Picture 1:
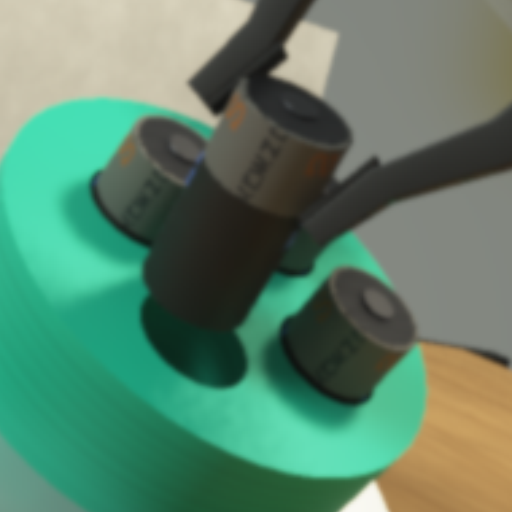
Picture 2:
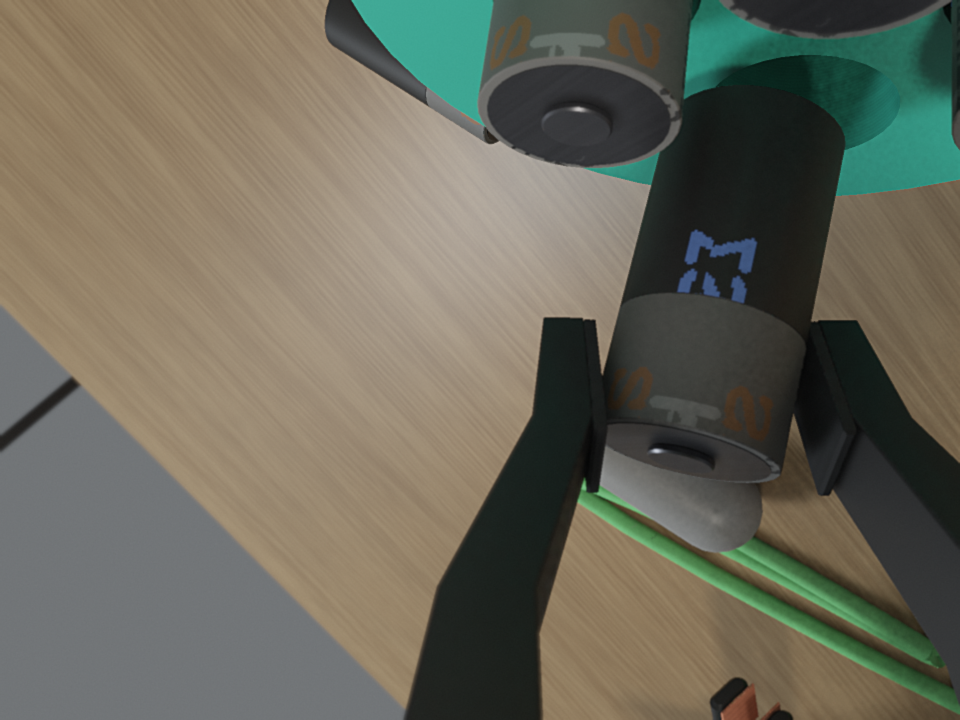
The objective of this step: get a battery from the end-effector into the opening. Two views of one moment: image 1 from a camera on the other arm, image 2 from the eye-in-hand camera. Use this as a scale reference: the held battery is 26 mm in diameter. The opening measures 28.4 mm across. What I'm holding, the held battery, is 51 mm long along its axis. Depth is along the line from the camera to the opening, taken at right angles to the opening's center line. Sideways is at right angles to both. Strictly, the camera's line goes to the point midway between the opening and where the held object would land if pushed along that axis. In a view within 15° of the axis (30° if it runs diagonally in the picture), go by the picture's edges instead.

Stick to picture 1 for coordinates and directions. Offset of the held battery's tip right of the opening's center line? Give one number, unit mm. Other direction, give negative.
-6.6

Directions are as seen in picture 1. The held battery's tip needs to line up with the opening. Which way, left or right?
Right

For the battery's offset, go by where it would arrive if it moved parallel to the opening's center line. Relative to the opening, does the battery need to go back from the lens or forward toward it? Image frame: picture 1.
Forward toward the lens, 3.7 mm.

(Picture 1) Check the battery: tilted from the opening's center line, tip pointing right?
Yes

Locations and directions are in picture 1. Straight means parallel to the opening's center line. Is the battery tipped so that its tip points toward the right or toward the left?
Its tip points toward the right.

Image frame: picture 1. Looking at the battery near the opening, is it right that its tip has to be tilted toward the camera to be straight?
No

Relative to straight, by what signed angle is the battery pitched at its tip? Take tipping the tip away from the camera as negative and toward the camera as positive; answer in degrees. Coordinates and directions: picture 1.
+2°
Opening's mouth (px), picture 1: (194, 338)
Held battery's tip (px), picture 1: (193, 292)
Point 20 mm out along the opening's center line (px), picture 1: (244, 278)
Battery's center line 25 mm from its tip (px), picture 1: (244, 204)
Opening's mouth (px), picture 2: (799, 110)
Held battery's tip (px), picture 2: (754, 136)
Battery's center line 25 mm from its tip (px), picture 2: (719, 286)
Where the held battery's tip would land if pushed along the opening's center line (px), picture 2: (756, 96)
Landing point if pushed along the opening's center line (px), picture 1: (177, 312)

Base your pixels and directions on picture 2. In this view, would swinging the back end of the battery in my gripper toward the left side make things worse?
Yes

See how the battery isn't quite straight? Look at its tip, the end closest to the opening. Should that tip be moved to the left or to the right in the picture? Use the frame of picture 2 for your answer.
Left
